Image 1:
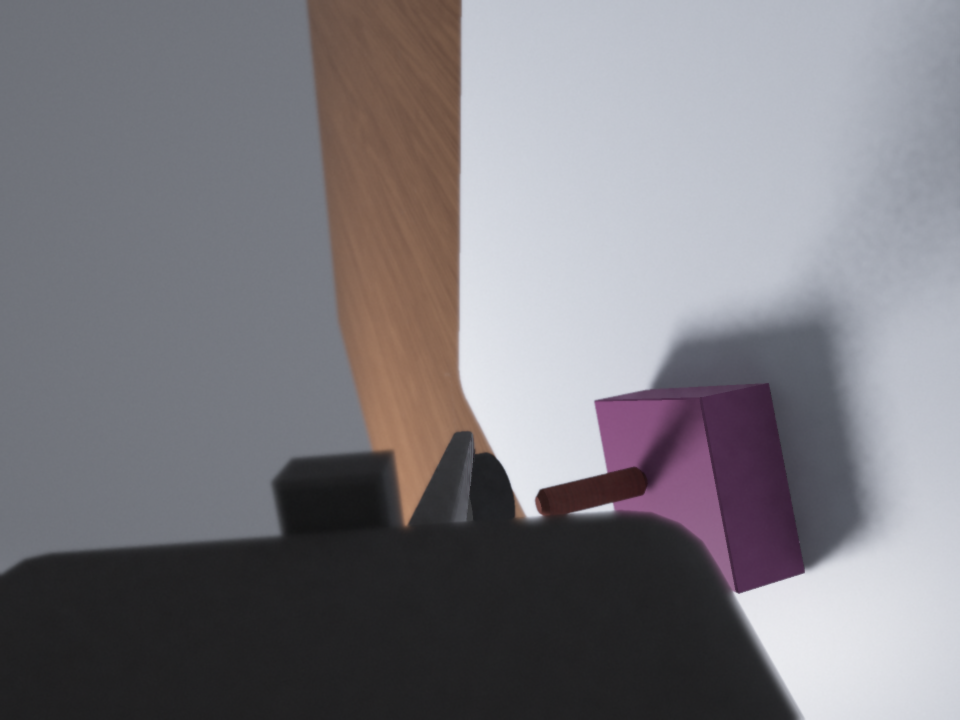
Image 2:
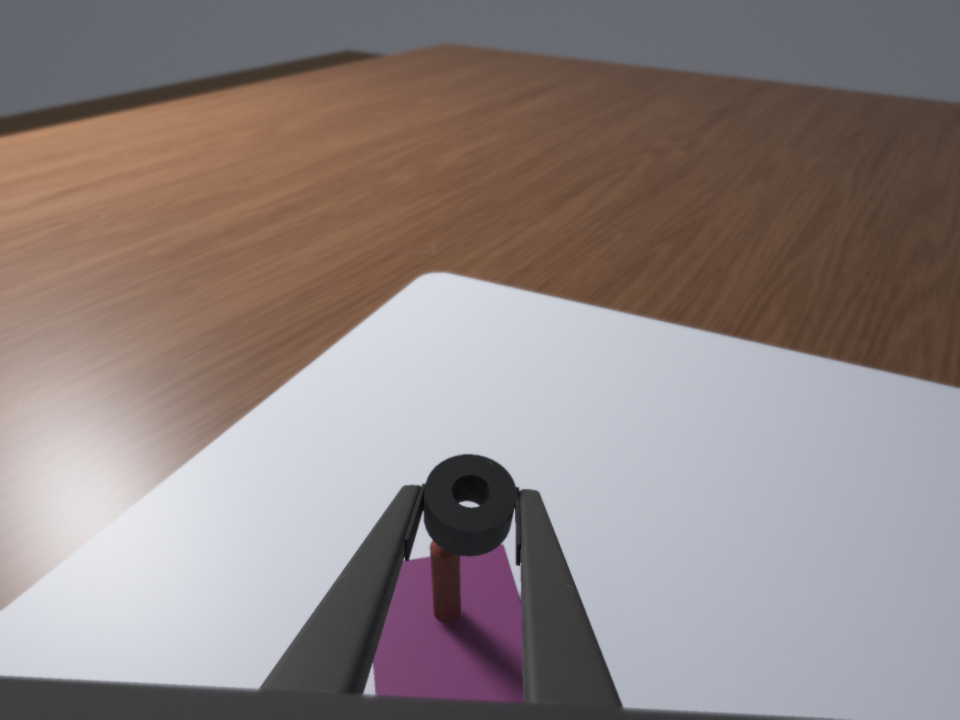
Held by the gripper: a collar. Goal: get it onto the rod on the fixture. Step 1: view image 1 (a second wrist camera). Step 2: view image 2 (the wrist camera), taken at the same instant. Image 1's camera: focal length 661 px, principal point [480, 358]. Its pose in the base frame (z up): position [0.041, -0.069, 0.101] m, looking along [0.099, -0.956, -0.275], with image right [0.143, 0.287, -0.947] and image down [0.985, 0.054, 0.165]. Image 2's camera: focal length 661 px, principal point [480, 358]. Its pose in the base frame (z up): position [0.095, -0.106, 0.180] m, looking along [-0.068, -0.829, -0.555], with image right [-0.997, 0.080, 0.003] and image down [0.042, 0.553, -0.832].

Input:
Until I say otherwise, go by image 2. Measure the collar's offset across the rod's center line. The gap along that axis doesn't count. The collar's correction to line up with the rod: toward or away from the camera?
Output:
Away

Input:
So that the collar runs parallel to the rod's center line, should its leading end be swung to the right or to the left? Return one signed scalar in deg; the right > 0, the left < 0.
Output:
4

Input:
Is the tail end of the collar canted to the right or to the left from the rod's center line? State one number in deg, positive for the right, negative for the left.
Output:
4

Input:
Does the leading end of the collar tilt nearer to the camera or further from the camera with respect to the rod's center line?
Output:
Further

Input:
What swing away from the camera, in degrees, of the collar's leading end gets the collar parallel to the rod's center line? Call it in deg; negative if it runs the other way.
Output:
-10
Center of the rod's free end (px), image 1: [538, 505]
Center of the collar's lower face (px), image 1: [493, 496]
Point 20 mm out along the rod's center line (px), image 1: [461, 524]
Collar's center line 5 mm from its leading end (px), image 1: [475, 500]
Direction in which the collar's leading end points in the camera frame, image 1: [0.89, -0.11, 0.45]
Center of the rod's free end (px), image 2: [444, 542]
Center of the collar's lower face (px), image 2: [467, 517]
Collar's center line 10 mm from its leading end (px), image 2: [470, 493]
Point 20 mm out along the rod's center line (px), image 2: [442, 485]
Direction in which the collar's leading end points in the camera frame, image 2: [-0.08, 0.72, 0.69]
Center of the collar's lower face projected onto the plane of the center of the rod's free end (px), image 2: [468, 549]
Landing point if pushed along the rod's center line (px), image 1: [539, 485]
